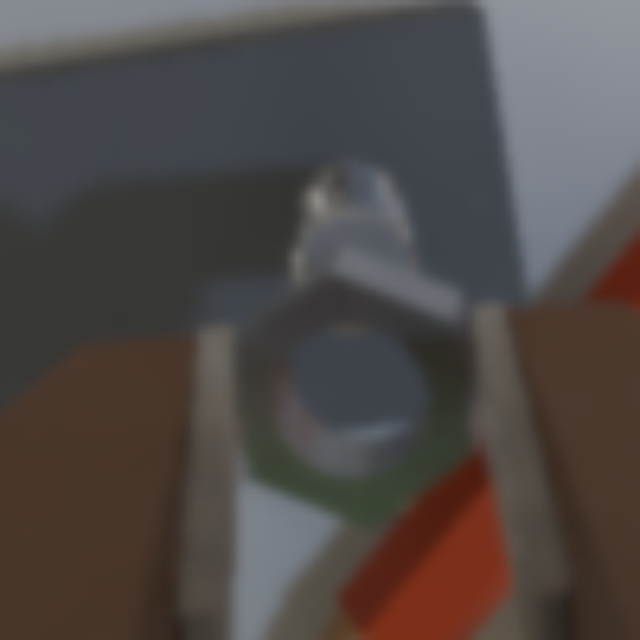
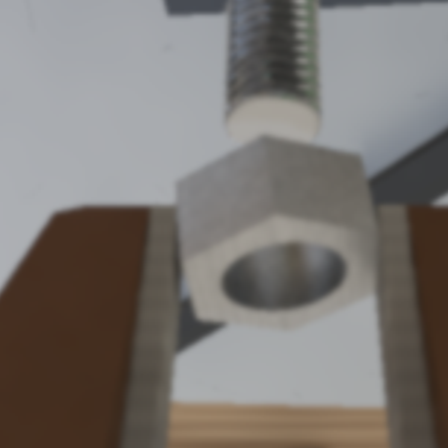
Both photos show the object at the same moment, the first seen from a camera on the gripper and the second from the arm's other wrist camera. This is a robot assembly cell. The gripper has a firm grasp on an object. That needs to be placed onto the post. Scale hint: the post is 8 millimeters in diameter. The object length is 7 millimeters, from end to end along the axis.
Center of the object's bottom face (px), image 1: (363, 367)
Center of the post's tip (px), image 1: (355, 272)
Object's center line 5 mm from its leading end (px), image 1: (354, 392)
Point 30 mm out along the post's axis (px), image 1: (365, 374)
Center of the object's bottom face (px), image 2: (272, 196)
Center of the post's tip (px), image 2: (272, 126)
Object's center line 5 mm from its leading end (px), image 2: (281, 255)
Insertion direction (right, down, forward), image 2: [0.00, -0.83, 0.56]
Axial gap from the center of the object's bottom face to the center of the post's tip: 9.2 mm
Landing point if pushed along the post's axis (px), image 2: (272, 94)
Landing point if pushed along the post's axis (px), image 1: (360, 336)
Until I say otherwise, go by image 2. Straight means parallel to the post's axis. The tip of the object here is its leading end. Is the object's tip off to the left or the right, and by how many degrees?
The left, 7°
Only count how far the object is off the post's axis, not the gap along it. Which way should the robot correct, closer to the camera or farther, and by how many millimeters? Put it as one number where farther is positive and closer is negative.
+4.0 mm
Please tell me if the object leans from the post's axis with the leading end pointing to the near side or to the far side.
Far side
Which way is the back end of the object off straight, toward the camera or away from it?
Toward the camera, by 4°.
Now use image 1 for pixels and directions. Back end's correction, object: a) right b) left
a
